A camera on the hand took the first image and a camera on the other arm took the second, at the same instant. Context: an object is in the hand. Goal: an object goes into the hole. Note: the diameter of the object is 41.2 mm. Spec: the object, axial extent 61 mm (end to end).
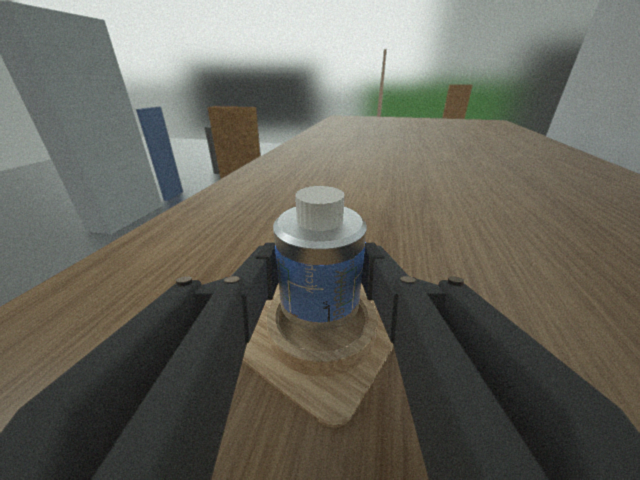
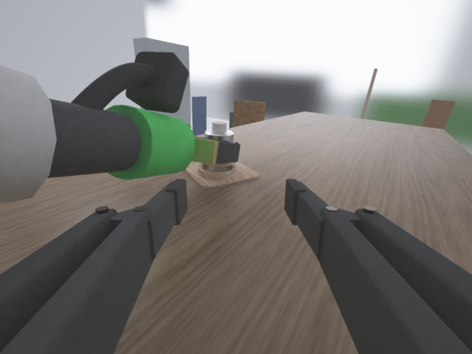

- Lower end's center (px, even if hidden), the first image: [320, 302]
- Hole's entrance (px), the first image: [321, 312]
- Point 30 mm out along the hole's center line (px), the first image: [322, 265]
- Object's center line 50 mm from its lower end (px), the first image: [320, 217]
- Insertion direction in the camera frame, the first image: [0.00, 0.86, 0.51]
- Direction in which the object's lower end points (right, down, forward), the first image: [0.00, 0.86, 0.51]
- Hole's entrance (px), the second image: [217, 166]
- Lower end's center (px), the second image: [218, 163]
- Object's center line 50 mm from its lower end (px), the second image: [219, 130]
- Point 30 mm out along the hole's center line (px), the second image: [217, 146]
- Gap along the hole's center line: 2.3 mm
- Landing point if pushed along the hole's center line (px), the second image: [218, 165]
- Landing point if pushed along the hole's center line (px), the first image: [320, 305]

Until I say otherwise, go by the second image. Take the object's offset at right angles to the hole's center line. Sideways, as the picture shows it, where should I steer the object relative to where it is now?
Further left

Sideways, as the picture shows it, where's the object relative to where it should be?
Too far right

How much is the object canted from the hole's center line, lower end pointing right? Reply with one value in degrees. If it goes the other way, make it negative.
0

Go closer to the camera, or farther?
Closer.

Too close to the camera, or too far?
Too far.

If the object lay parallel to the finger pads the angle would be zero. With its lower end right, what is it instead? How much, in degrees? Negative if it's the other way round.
0

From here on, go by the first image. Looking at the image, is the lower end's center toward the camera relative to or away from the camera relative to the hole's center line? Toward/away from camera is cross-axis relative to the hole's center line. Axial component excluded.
Away

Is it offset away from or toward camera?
Away
